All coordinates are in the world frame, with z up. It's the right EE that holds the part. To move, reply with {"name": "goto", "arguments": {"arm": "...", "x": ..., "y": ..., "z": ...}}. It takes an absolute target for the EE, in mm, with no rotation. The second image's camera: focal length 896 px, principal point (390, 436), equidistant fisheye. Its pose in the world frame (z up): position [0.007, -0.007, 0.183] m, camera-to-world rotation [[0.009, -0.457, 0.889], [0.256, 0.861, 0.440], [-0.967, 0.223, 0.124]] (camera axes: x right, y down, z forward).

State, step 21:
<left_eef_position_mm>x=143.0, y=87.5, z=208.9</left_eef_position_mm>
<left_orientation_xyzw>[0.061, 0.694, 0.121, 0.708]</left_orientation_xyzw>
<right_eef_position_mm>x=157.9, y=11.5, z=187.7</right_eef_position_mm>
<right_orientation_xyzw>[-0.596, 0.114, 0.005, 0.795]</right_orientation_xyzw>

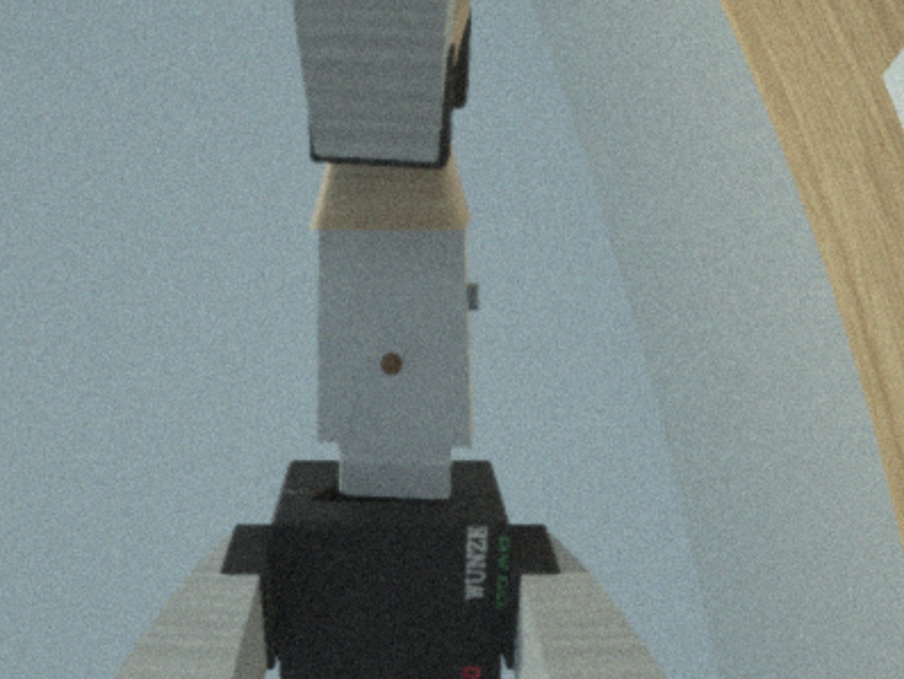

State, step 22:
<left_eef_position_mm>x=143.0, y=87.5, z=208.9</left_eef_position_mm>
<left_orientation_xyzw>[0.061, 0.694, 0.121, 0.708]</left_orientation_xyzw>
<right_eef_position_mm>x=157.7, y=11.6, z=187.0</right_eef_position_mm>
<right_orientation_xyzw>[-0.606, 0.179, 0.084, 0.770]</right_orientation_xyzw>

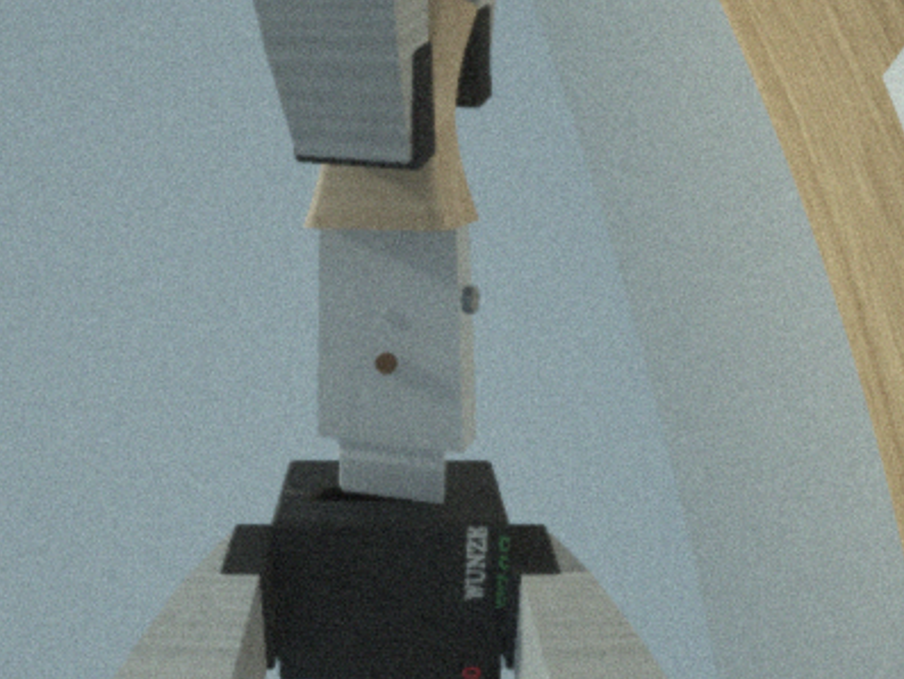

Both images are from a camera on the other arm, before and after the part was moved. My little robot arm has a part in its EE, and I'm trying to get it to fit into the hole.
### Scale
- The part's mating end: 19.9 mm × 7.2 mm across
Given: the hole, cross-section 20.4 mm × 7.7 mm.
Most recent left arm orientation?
[0.061, 0.694, 0.121, 0.708]
